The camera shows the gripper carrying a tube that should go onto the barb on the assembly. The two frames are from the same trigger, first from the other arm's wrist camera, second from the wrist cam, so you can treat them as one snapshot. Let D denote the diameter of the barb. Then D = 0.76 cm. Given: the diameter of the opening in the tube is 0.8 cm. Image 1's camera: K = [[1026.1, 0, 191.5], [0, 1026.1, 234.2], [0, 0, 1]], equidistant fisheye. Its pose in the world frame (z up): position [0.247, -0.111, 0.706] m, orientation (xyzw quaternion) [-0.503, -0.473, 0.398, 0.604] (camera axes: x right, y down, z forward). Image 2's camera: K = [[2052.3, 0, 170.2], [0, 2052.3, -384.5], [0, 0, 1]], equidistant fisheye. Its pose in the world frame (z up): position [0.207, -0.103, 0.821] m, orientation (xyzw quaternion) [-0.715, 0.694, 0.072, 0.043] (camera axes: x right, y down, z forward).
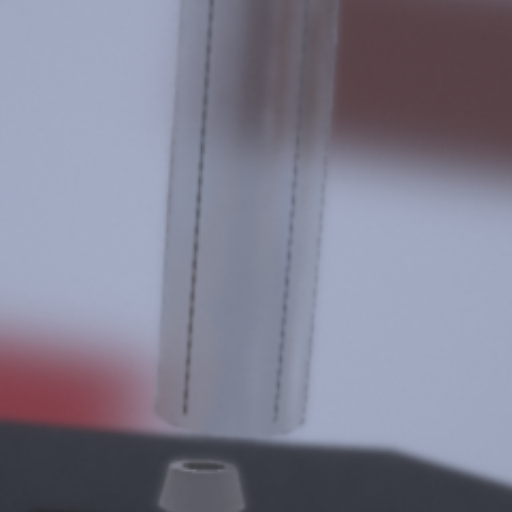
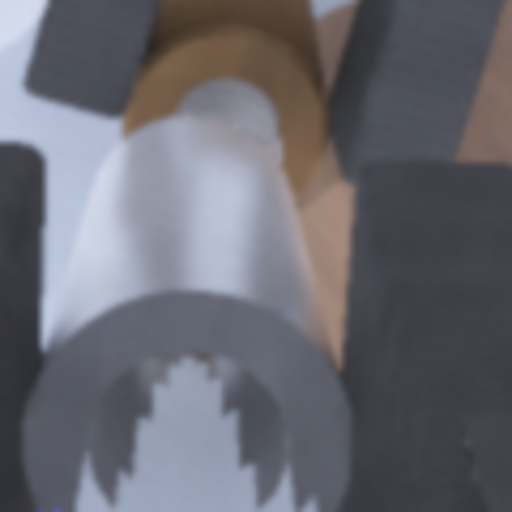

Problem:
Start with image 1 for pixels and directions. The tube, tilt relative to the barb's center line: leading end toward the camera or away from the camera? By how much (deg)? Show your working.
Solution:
If it were straight, the tube would be seen about 82° from end-on
It's seen about 72° from end-on
Its rear end leans 82 - 72 = 10° toward the camera, so its leading end points away from the camera
Final answer: 10° away
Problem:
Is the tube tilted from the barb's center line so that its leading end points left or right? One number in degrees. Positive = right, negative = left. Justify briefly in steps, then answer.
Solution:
Leading end at x=229, y=415
30 mm back along its center line: x=255, y=64
If it were straight, that would be at x=242, y=70
The difference has a component of 10.9 px right
At about 11.78 px/mm, that's 10.9 / 11.78 = 0.9 mm
Its rear end leans asin(0.9 / 30) = 2° that way, so its leading end points left
Final answer: -2
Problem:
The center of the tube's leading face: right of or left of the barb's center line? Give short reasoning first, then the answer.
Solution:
Leading end at x=229, y=415, barb at x=203, y=466
Gap along the axis ≈ 4.5 mm
Pushed straight on, it lands at x=227, y=465
Its miss has a component of 24.5 px right
Scale that way ≈ 11.53 px/mm
Offset = 24.5 / 11.53 = 2.1 mm
Final answer: right
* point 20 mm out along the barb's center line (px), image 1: x=212, y=235
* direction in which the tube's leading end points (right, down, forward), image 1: [-0.06, 0.99, 0.13]
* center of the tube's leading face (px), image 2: x=190, y=215
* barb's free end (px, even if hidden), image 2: x=224, y=195
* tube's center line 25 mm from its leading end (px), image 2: x=189, y=300
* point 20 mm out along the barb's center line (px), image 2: x=223, y=308
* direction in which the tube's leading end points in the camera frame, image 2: [0.01, 0.11, 0.99]
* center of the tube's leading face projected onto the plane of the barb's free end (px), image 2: x=192, y=192
